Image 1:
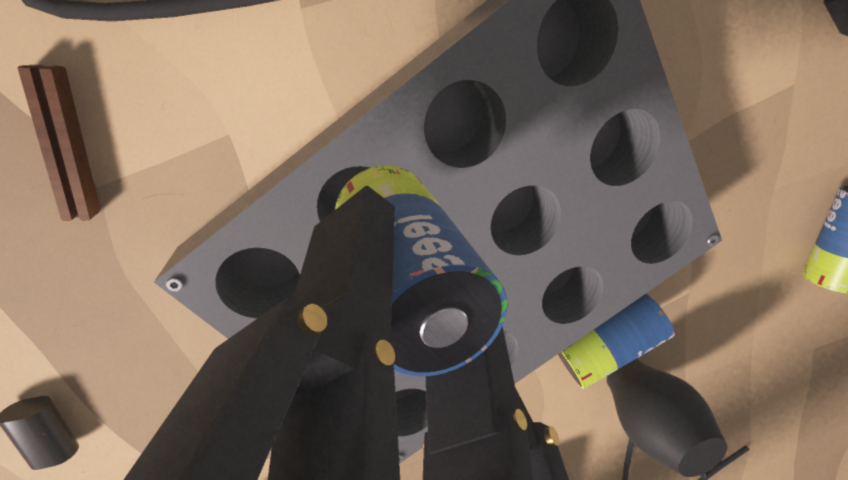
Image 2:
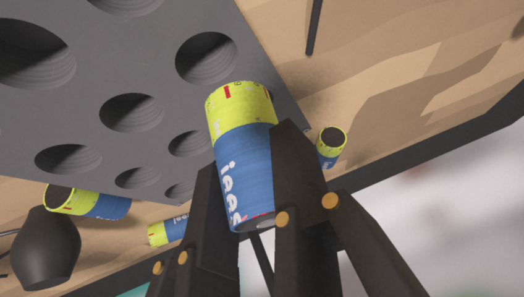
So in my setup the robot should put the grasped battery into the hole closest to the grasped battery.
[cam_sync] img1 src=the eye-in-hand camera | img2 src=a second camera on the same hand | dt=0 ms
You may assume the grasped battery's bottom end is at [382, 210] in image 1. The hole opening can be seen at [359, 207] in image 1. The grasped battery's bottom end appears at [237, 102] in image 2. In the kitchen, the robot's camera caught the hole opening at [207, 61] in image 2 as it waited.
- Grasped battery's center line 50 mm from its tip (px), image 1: [428, 296]
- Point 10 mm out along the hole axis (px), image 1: [362, 216]
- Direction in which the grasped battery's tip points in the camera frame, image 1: [-0.29, -0.50, 0.82]
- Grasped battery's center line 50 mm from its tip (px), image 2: [262, 195]
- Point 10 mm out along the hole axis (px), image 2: [213, 74]
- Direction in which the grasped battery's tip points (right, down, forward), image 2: [-0.25, -0.88, 0.41]
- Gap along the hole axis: 26.2 mm
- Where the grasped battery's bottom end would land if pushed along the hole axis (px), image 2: [221, 68]
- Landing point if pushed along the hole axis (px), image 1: [373, 187]

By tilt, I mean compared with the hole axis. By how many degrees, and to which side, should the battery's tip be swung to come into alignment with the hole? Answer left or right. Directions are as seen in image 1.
3.1 degrees, right

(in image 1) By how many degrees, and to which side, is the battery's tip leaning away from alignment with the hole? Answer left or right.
3.1 degrees, left

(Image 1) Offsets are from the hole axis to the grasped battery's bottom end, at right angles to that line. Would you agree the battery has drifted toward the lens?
Yes

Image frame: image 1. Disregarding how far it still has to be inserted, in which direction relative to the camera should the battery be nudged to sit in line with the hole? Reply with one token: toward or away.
away

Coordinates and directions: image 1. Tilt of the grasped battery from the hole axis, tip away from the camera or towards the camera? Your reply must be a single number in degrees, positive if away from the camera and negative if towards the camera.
-7.0

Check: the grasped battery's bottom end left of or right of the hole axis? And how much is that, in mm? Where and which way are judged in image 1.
Right, 7.9 mm

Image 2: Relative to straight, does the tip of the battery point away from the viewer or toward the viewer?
toward

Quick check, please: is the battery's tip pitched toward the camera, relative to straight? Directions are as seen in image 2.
Yes
